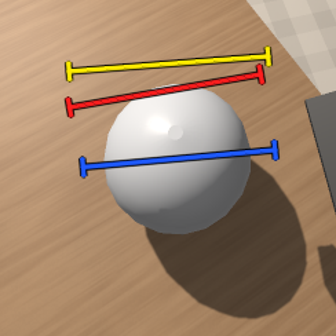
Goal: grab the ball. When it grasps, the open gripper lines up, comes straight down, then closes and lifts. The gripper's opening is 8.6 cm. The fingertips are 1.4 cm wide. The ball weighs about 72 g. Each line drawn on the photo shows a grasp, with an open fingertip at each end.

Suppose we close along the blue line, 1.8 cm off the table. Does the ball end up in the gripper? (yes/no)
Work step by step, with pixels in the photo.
Open fingertips: (83, 167) and (275, 150)
Way in: clear.
The fingers overlap it by 4.3 cm from their tips.
Width at the pads: 6.0 cm
Once gripped, the pads press on it head-on.
Weight: about 72 g
Center of mass: (178, 156), 0.3 cm horizontally from the middle of where it's gripped
The pads can hold that.
Answer: yes
